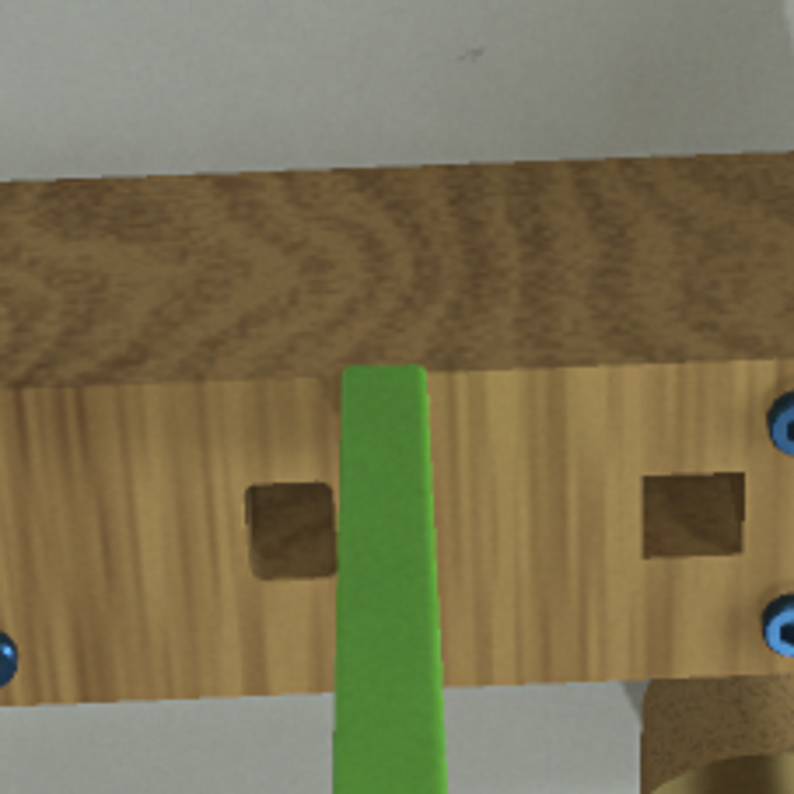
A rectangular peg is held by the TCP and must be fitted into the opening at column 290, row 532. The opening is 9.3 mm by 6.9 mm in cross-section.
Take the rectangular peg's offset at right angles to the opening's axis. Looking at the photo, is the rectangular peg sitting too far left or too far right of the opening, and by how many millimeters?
Too far right, 7 mm
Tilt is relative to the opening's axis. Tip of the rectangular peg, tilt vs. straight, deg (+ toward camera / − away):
-11.9°
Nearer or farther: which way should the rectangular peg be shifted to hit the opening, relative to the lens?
Farther
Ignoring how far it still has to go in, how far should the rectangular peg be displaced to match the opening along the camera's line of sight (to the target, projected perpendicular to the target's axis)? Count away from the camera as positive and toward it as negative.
+12 mm
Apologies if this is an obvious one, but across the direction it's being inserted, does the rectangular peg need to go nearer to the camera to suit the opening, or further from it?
further
